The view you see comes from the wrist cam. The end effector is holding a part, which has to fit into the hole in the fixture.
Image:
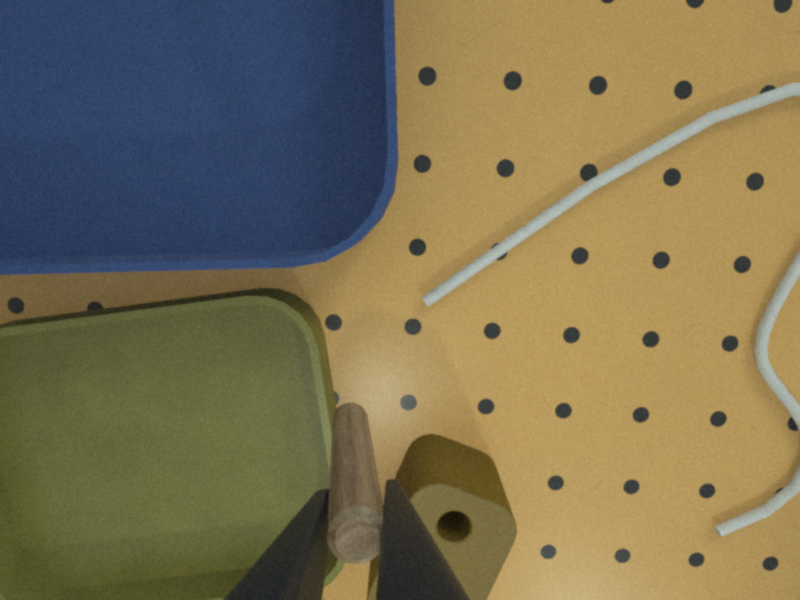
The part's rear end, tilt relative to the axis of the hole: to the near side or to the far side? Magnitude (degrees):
near side, 5°
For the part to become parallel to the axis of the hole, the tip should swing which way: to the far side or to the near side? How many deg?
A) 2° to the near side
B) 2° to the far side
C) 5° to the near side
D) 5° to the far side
C
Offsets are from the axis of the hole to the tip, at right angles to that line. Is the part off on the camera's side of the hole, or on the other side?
the camera's side
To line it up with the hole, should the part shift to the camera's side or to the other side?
the other side
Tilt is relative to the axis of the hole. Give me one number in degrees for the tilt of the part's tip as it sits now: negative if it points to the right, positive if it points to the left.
+7°
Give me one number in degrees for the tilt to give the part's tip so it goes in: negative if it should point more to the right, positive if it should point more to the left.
-7°
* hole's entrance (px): (454, 527)
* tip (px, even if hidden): (350, 418)
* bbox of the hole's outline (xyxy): [437, 511, 471, 542]
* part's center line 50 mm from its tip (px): (355, 500)
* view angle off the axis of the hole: 32°
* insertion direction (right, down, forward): [0.01, -0.17, 0.99]
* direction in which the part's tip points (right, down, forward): [-0.11, -0.08, 0.99]
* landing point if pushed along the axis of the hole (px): (351, 413)
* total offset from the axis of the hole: 4.38 cm
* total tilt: 8°
